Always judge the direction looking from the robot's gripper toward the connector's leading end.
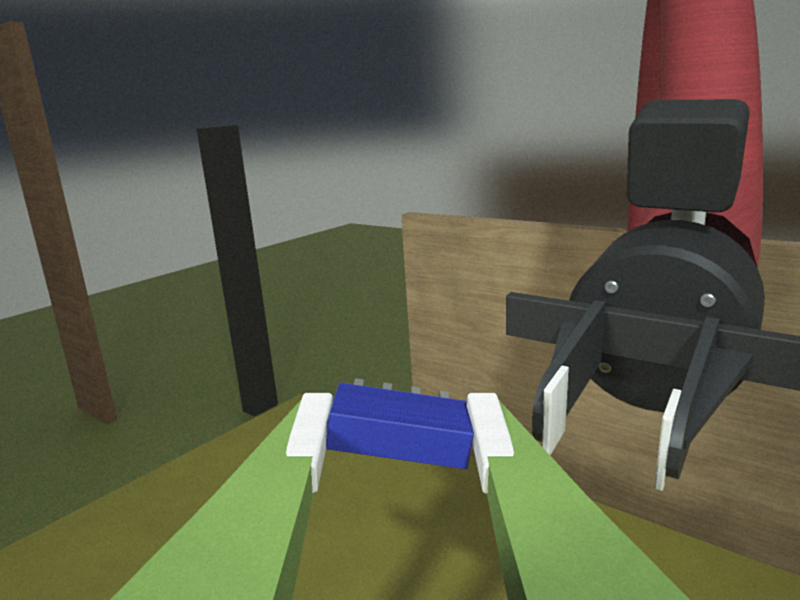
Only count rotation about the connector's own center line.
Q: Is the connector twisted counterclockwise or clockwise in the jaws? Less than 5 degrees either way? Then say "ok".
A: Clockwise
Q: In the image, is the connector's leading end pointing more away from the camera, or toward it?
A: Away
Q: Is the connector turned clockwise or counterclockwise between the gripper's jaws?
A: Clockwise
